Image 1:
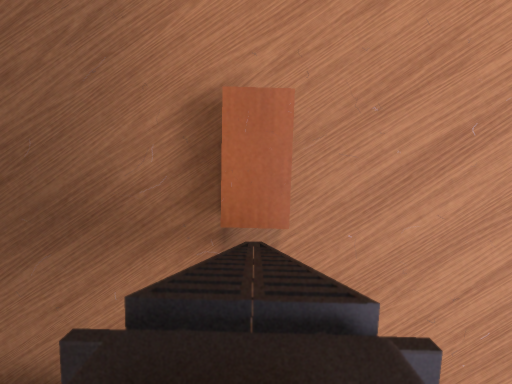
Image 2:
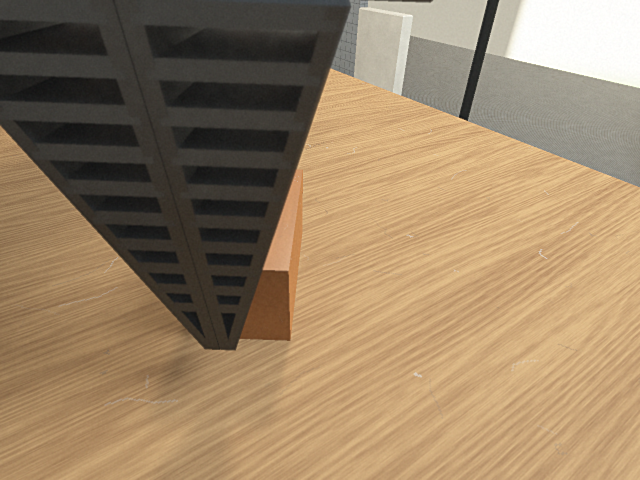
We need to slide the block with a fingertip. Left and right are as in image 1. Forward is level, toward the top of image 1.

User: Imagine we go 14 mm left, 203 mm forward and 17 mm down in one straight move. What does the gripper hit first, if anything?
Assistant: The block
